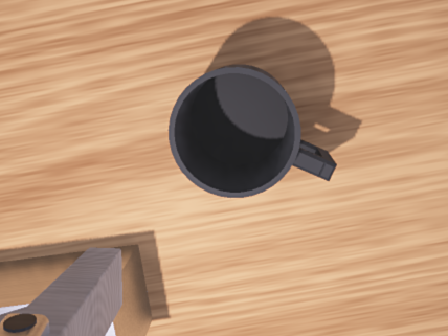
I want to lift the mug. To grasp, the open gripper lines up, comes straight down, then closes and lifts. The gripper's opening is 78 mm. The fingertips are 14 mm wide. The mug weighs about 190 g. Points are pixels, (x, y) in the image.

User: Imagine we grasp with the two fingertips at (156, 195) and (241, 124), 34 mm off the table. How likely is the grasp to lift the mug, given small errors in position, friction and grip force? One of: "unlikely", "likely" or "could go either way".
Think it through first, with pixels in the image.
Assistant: Way in: clear.
The fingers overlap it by 45 mm from their tips.
Width at the pads: 4 mm
Once gripped, the pads press on it head-on.
Weight: about 190 g
Center of mass: (245, 127), 40 mm horizontally from the middle of where it's gripped
The pads can hold that.
Answer: likely
